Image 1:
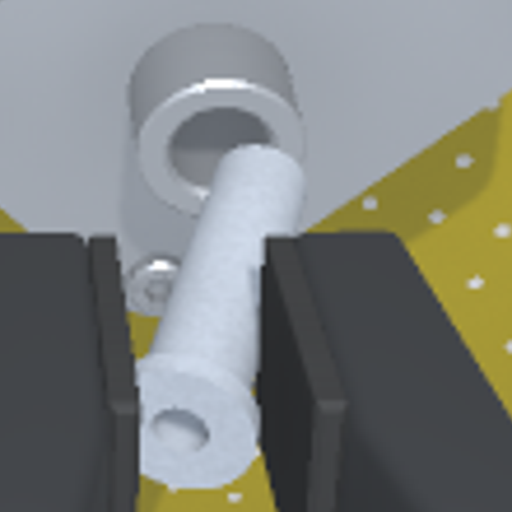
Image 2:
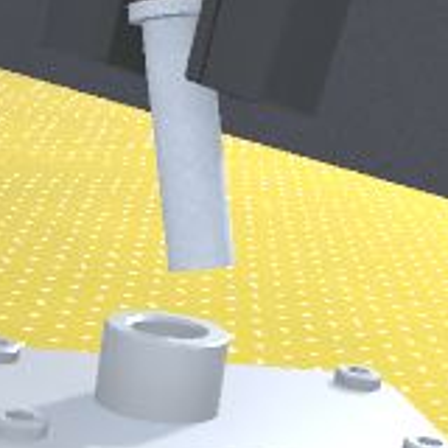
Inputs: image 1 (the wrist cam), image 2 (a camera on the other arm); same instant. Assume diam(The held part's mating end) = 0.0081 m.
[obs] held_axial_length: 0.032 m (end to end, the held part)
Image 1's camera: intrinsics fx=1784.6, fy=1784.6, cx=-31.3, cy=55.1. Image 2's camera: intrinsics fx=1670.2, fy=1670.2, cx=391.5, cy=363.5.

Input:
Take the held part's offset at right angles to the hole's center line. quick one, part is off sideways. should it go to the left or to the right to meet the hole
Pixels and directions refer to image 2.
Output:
to the left
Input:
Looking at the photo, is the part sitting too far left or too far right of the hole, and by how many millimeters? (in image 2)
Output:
Too far right, 3.2 mm
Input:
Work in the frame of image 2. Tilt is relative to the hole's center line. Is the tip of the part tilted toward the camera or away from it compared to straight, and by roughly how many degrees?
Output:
Toward the camera, 11°
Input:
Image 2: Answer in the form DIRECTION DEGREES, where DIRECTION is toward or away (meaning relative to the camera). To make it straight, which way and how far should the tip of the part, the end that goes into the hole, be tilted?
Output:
away 11
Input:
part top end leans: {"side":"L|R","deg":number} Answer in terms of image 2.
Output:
{"side":"L","deg":14}
